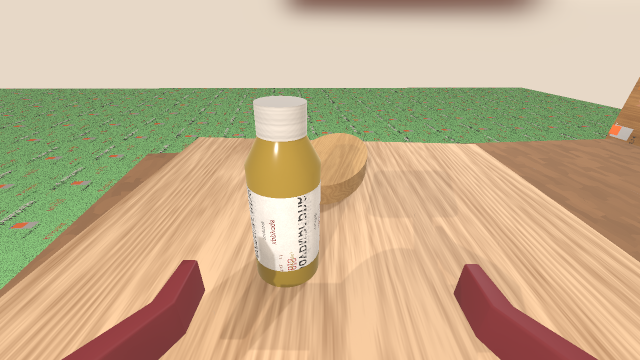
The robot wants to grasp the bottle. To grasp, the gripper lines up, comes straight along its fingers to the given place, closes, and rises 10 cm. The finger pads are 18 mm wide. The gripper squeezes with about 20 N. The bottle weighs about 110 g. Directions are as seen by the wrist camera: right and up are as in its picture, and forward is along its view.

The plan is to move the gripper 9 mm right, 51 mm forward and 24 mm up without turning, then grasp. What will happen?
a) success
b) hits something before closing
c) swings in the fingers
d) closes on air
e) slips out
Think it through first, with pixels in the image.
Open fingertips: (254, 205) and (429, 208)
Their height above the table: 56 mm
Way in: a finger hits the bottle at (251, 197).
Answer: b

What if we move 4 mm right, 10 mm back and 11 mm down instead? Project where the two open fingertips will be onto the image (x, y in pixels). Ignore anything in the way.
(200, 316) and (482, 319)

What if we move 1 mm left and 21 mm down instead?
(199, 328) and (456, 331)

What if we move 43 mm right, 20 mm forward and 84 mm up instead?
(308, 86) and (524, 91)

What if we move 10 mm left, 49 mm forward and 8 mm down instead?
(221, 259) and (398, 262)

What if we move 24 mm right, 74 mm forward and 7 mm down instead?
(284, 247) and (437, 249)

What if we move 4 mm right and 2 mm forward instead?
(213, 274) and (465, 278)
